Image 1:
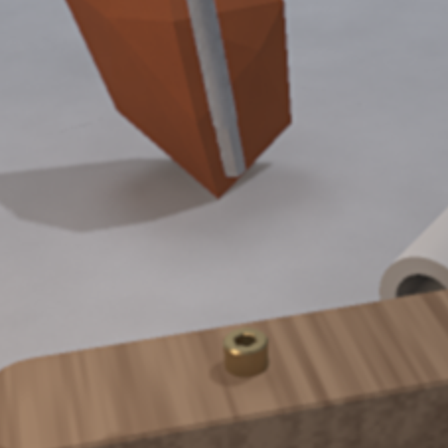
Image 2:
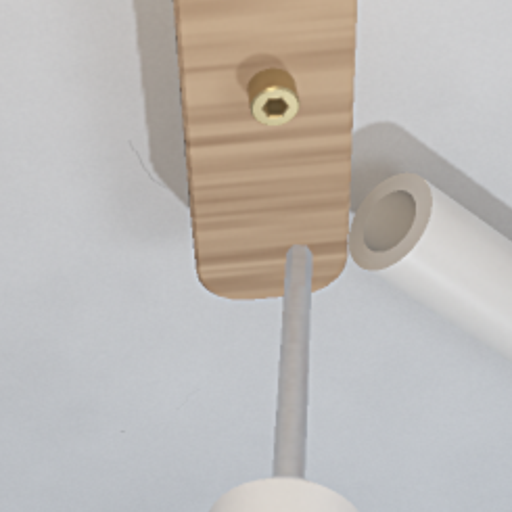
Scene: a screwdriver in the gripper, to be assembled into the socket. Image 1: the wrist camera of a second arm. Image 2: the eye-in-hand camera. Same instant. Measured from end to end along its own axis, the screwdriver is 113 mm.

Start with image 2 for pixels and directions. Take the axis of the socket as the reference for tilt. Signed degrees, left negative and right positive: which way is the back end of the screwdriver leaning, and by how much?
-8°

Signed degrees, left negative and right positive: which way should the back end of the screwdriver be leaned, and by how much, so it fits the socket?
+8°

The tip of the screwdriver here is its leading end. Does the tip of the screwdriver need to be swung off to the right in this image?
No.

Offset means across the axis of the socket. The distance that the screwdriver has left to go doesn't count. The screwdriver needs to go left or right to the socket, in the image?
Right

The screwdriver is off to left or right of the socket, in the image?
Left

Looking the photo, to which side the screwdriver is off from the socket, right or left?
Left

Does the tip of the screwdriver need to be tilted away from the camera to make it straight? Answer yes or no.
no

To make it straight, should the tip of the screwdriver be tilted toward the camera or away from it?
The tip should be tilted 10° toward the camera.

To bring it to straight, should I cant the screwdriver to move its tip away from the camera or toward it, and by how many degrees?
Tip toward the camera, 10°
